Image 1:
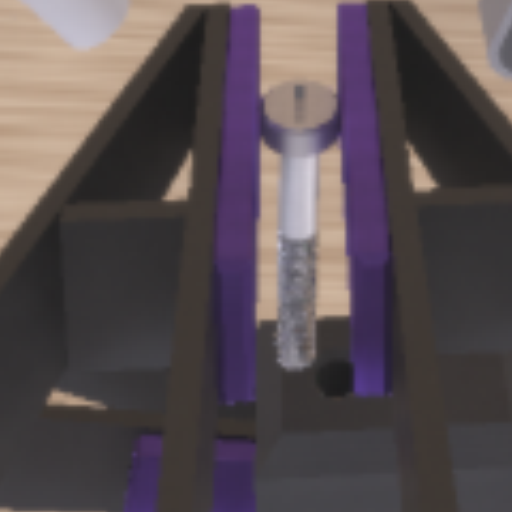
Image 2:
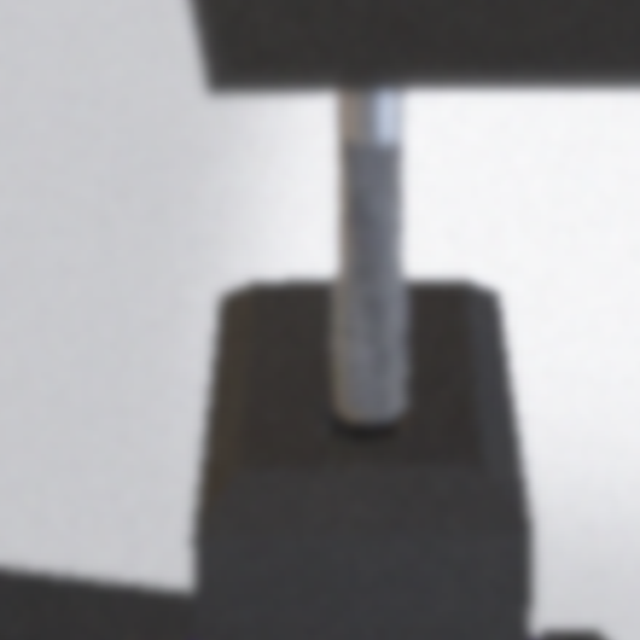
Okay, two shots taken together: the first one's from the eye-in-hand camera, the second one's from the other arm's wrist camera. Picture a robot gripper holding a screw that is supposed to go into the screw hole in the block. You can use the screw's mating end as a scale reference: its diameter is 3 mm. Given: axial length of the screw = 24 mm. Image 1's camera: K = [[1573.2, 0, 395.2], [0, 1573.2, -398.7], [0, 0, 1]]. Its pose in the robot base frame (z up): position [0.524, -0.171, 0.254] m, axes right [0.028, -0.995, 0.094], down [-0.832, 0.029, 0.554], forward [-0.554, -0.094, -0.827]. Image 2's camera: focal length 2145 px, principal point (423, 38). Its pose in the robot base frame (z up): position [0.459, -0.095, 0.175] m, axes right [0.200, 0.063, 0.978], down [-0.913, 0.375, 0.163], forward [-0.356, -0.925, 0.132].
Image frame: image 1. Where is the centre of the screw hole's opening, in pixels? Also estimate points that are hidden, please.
(337, 372)
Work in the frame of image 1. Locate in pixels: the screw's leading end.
(295, 354)
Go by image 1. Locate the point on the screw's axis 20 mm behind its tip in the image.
(299, 143)
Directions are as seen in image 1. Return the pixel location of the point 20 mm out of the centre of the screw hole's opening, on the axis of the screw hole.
(336, 164)
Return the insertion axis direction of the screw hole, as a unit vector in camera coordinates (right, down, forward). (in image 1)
[-0.01, 0.93, 0.38]
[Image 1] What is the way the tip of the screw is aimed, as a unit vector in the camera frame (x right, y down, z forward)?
[-0.04, 0.92, 0.38]
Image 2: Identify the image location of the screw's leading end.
(370, 404)
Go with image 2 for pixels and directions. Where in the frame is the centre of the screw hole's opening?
(363, 413)
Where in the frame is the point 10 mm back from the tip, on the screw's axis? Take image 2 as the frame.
(370, 189)
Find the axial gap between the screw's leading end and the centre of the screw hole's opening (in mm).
2.4 mm
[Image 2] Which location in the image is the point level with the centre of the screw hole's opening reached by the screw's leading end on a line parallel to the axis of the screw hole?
(371, 452)
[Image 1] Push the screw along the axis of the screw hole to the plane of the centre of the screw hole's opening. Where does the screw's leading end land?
(296, 378)
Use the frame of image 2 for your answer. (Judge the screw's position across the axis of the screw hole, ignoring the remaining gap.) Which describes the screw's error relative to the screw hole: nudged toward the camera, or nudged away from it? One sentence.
It's nudged toward the camera.
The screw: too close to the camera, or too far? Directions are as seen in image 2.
Too close
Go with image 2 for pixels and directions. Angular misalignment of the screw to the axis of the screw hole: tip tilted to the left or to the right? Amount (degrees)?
Left, 0.4°
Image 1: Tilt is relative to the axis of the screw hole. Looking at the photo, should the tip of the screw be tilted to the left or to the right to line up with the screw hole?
To the right.
